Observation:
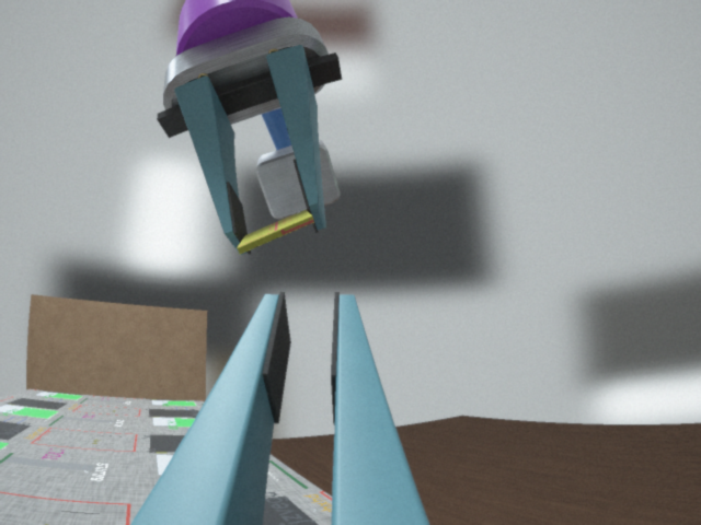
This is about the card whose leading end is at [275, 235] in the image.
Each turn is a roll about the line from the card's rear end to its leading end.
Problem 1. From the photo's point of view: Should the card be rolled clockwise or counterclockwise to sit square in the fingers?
Clockwise
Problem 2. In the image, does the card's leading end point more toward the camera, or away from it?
Toward
